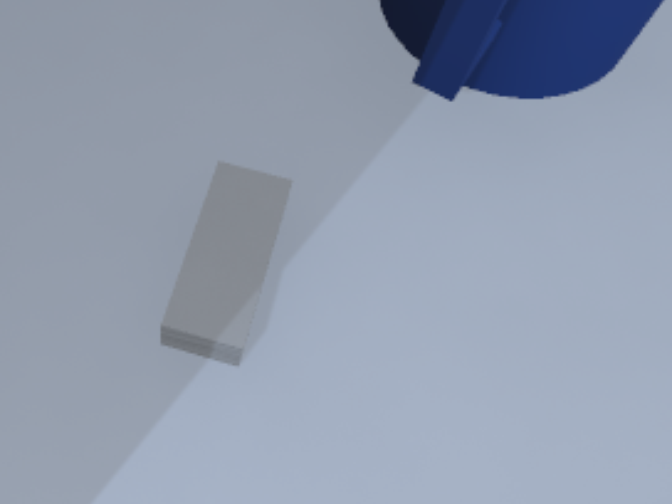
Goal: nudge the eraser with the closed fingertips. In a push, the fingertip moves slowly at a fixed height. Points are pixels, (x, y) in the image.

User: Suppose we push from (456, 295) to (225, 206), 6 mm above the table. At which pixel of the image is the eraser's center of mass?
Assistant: (228, 260)

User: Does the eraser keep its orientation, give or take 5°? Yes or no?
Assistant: No
